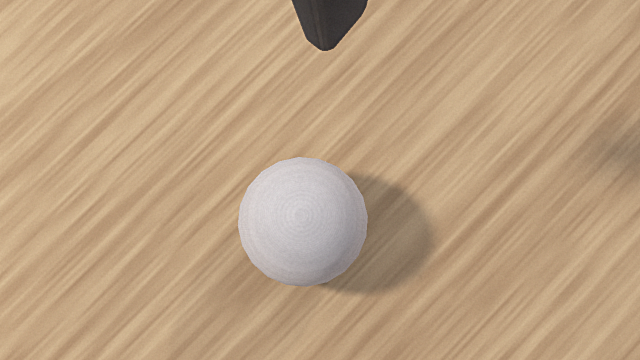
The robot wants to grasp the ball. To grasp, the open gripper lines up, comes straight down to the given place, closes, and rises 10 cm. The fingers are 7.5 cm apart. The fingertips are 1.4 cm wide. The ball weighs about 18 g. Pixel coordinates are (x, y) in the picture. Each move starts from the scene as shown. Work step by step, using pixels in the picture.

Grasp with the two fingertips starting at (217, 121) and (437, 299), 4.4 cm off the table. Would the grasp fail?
Way in: clear.
Between the pads: nothing. They close 0.6 cm short of it.
Answer: Yes.

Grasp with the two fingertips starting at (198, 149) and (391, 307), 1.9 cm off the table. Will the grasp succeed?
Way in: clear.
The fingers overlap it by 2.0 cm from their tips.
Width at the pads: 3.7 cm
Once gripped, the pads press on it head-on.
Weight: about 18 g
Center of mass: (302, 221), 0.3 cm horizontally from the middle of where it's gripped
The pads can hold that.
Answer: Yes

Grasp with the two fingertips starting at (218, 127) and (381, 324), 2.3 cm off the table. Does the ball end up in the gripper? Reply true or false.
Way in: clear.
The fingers overlap it by 1.5 cm from their tips.
Width at the pads: 3.7 cm
Once gripped, the pads press on it about 10° from head-on.
Weight: about 18 g
Center of mass: (302, 221), 0.2 cm horizontally from the middle of where it's gripped
The pads can hold that.
Answer: true

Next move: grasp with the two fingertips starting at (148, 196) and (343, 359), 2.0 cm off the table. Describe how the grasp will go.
Way in: clear.
The fingers overlap it by 0.8 cm from their tips.
They only catch its edge, so the first finger pushes it aside.
Answer: A finger catches its edge, and pushes it aside.

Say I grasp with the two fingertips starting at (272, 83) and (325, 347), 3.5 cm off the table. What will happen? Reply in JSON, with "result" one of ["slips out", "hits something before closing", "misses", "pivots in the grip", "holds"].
Way in: clear.
The fingers overlap it by 0.4 cm from their tips.
They meet a corner or a slope.
That's too steep for friction to hold.
Answer: {"result": "slips out"}

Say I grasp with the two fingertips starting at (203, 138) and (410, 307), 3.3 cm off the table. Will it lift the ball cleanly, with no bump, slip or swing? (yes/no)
Way in: clear.
The fingers overlap it by 0.6 cm from their tips.
They meet a corner or a slope.
That's too steep for friction to hold.
Answer: no

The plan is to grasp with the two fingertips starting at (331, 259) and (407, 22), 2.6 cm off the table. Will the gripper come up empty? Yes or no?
Way in: a finger hits the ball at (314, 253).
Answer: Yes
